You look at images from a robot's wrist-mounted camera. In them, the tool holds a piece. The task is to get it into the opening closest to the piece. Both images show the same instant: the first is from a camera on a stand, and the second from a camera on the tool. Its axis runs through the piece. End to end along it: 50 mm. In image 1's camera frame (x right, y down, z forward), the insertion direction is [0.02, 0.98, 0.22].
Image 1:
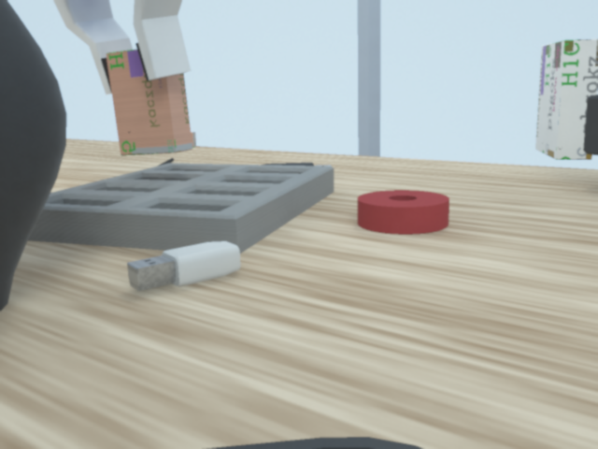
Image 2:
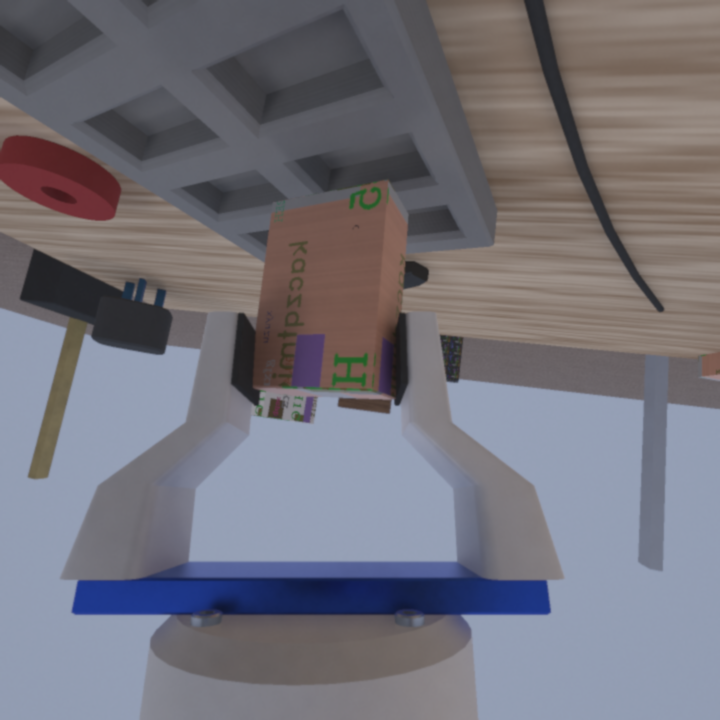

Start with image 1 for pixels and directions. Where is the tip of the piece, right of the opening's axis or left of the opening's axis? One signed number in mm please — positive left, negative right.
+1.8

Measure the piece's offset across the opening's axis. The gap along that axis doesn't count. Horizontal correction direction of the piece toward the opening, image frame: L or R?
R

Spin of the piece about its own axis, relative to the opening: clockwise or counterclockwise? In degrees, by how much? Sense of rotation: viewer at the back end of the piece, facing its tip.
Clockwise, 4°

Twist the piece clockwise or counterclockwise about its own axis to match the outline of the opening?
Counterclockwise

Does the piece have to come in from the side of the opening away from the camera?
No

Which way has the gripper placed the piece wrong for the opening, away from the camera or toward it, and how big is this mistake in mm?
Toward the camera, 5.1 mm.

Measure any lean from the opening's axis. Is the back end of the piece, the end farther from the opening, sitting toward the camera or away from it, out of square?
Away from it

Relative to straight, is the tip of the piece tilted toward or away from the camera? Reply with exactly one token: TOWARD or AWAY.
TOWARD

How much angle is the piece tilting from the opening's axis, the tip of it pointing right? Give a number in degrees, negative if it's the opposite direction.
+3

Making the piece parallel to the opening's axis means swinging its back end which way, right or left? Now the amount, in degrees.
Right, 3°

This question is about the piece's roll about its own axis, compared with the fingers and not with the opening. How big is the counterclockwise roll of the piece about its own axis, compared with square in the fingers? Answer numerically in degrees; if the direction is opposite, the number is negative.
+24
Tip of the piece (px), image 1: (157, 152)
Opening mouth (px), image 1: (162, 176)
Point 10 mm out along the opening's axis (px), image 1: (161, 157)
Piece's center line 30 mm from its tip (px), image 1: (148, 92)
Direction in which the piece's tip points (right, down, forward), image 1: [0.08, 0.98, 0.20]
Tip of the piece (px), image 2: (340, 206)
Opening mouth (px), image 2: (360, 173)
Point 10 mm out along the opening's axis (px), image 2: (355, 206)
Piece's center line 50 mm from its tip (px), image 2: (321, 392)
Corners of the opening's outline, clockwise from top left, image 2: (292, 166), (407, 139), (430, 181), (325, 200)
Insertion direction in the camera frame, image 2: [0.14, -0.98, 0.16]
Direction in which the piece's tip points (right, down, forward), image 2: [0.08, -0.98, 0.18]
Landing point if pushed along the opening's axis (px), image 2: (347, 163)
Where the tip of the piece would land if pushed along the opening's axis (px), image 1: (159, 178)

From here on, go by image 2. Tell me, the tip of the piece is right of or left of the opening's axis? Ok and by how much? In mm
Left, 4.0 mm
